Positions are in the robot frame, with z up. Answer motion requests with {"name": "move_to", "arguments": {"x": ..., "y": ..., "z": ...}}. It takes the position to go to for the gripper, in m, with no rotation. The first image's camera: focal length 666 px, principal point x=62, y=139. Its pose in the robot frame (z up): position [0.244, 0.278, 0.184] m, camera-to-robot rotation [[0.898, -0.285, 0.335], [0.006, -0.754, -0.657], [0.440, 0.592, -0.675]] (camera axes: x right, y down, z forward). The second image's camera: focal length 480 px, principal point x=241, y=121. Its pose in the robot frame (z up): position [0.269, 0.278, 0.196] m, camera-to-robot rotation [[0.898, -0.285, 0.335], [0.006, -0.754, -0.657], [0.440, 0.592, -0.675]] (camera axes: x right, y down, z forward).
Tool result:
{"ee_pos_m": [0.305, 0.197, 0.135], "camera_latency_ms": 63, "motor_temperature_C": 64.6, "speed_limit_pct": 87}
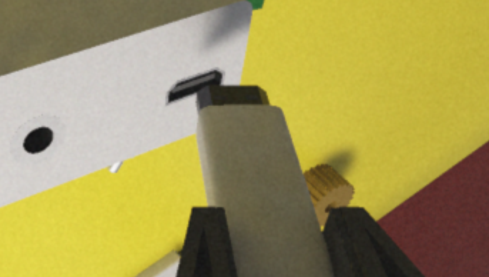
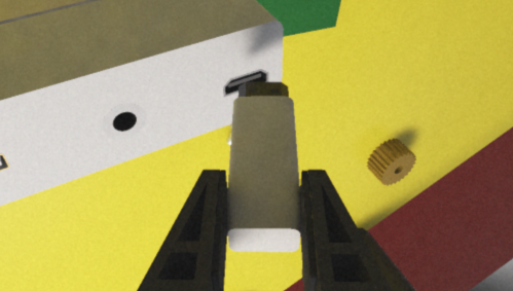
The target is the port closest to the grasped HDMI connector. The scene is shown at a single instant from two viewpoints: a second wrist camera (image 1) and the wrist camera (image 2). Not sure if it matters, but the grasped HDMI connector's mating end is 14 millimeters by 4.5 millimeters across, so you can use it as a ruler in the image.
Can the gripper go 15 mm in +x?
{"name": "move_to", "arguments": {"x": 0.320, "y": 0.197, "z": 0.135}}

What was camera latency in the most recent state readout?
63 ms

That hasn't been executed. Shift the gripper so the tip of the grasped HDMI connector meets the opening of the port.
{"name": "move_to", "arguments": {"x": 0.305, "y": 0.191, "z": 0.123}}
